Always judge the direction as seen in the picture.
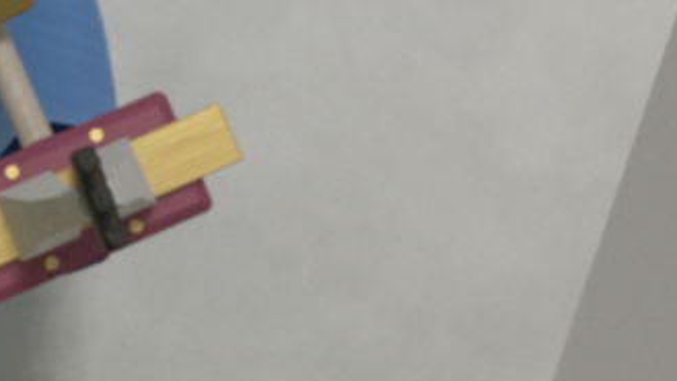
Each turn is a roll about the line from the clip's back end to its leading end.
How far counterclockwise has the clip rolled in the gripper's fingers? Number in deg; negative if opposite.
-4
